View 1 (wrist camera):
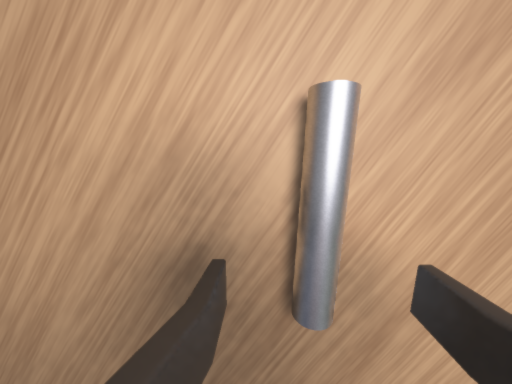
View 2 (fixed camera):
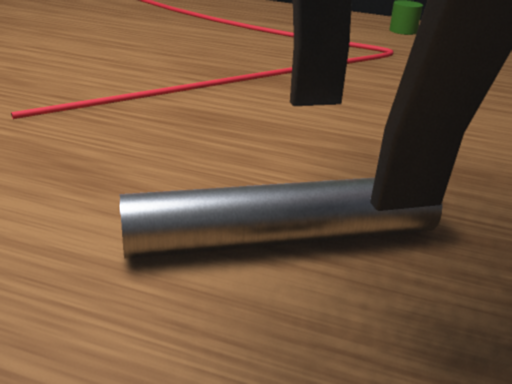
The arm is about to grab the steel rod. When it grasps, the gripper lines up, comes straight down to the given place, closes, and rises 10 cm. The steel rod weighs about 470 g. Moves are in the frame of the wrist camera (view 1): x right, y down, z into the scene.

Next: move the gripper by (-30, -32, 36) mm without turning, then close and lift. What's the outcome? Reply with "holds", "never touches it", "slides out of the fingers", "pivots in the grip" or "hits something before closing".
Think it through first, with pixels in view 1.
Open fingertips: (184, 202) and (315, 205)
Their height above the table: 6 mm
Way in: a finger hits the steel rod at (331, 192).
Answer: hits something before closing
